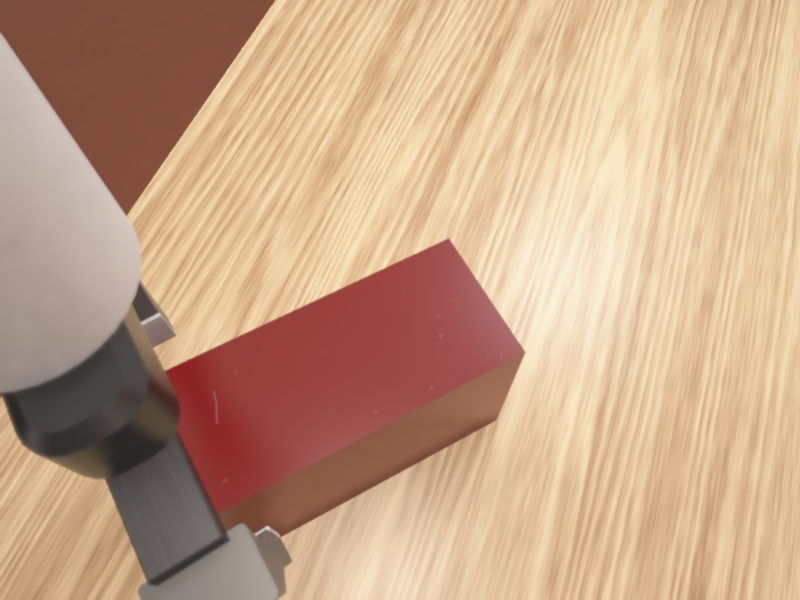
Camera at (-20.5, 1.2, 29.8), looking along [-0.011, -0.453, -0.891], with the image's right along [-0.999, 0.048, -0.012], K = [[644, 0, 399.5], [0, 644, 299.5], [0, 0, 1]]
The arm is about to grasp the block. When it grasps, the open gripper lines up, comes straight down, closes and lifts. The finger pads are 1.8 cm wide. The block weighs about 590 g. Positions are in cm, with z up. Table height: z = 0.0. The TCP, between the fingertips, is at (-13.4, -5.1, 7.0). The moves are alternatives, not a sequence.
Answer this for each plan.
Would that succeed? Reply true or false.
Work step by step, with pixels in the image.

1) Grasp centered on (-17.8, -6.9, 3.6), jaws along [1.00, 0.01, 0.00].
Open fingertips: (231, 421) and (436, 409)
Their height above the table: 3.6 cm
Way in: a finger hits the block at (440, 344).
Answer: false

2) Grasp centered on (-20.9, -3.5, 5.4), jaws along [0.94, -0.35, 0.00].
Open fingertips: (304, 450) and (525, 522)
Their height above the table: 5.4 cm
Way in: a finger hits the block at (280, 453).
Answer: false

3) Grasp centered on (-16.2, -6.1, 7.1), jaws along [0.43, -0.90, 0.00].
Open fingertips: (237, 315) and (331, 516)
Their height above the table: 7.1 cm
Way in: clear.
The fingers overlap it by 1.3 cm from their tips.
Width at the pads: 5.4 cm
Once gripped, the pads press on it head-on.
Weight: about 590 g
Center of mass: (326, 413), 1.5 cm horizontally from the middle of where it's gripped
The pads can hold that.
Answer: true

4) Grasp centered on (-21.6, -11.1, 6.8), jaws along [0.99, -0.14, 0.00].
Open fingertips: (314, 278) and (525, 295)
Their height above the table: 6.8 cm
Way in: clear.
The fingers overlap it by 1.7 cm from their tips.
They meet a corner or a slope.
That's too steep for friction to hold.
Answer: false

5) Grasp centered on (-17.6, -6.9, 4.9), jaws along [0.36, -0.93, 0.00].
Open fingertips: (288, 318) and (365, 508)
Their height above the table: 4.9 cm
Way in: clear.
The fingers overlap it by 3.5 cm from their tips.
Width at the pads: 5.5 cm
Once gripped, the pads press on it head-on.
Weight: about 590 g
Center of mass: (326, 413), 0.1 cm horizontally from the middle of where it's gripped
The pads can hold that.
Answer: true

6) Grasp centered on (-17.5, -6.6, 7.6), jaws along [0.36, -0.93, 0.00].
Open fingertips: (275, 295) and (358, 503)
Their height above the table: 7.6 cm
Way in: clear.
The fingers overlap it by 0.9 cm from their tips.
Width at the pads: 5.5 cm
Once gripped, the pads press on it head-on.
Weight: about 590 g
Center of mass: (326, 413), 0.2 cm horizontally from the middle of where it's gripped
The pads can hold that.
Answer: true

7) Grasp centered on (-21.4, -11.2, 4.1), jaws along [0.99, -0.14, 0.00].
Open fingertips: (318, 305) and (512, 320)
Their height above the table: 4.1 cm
Way in: clear.
The fingers overlap it by 4.3 cm from their tips.
They meet a corner or a slope.
That's too steep for friction to hold.
Answer: false

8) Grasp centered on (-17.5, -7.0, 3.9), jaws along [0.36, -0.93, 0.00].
Open fingertips: (291, 324) and (365, 508)
Their height above the table: 3.9 cm
Way in: clear.
The fingers overlap it by 4.6 cm from their tips.
Width at the pads: 5.5 cm
Once gripped, the pads press on it head-on.
Weight: about 590 g
Center of mass: (326, 413), 0.1 cm horizontally from the middle of where it's gripped
The pads can hold that.
Answer: true
